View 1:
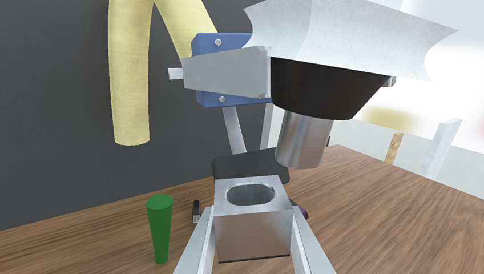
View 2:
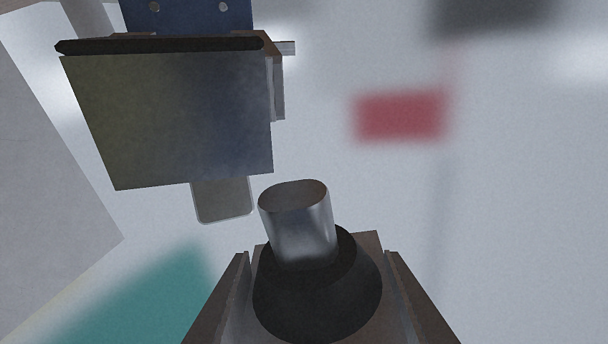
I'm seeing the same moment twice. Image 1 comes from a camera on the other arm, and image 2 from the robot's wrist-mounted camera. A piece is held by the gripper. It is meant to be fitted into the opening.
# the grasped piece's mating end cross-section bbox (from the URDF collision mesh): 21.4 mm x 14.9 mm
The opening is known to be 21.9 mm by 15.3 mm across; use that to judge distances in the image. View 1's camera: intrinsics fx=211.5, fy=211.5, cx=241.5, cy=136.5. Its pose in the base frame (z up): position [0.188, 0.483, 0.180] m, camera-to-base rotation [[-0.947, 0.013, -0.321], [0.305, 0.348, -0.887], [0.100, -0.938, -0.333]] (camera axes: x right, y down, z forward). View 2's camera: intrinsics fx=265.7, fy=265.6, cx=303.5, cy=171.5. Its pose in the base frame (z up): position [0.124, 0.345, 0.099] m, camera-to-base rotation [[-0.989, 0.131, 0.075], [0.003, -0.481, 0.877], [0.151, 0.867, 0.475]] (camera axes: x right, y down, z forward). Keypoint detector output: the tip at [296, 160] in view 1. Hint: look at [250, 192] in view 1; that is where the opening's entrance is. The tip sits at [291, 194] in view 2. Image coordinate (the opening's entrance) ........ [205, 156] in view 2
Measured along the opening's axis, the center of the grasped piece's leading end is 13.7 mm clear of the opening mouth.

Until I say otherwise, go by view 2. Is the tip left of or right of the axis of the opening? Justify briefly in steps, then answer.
Tip at [291, 194], opening at [205, 156]
Gap along the axis ≈ 13.7 mm
Pushed straight in, it lands at [290, 151]
Its miss has a component of 85.1 px right
Scale that way ≈ 3.91 px/mm
Offset = 85.1 / 3.91 = 21.8 mm
Answer: Right

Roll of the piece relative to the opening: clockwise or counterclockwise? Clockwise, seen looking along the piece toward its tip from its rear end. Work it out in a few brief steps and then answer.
Across its tip, its midline runs from [258, 199] to [326, 189]
Matched to the opening, that would run from [258, 204] to [324, 184]
So it's rolled about 14° counterclockwise
Answer: Counterclockwise

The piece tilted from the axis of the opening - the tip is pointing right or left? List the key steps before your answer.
Tip at [291, 194]
50 mm back along its center line: [319, 296]
If it were straight, that would be at [296, 303]
The difference has a component of 23.4 px right
At about 2.59 px/mm, that's 23.4 / 2.59 = 9.0 mm
Its rear end leans asin(9.0 / 50) = 10° that way, so its tip points left
Answer: Left

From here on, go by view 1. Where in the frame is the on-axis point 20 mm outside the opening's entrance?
[249, 153]

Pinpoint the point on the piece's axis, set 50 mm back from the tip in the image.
[330, 40]

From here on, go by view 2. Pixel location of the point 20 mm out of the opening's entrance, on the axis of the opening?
[218, 217]

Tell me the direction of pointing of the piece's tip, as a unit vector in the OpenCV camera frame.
[-0.19, -0.84, -0.52]

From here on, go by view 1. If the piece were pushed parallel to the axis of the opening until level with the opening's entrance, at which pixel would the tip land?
[294, 186]

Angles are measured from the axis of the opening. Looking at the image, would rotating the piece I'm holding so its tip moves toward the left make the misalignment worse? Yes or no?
Yes

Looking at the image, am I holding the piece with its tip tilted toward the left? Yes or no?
Yes
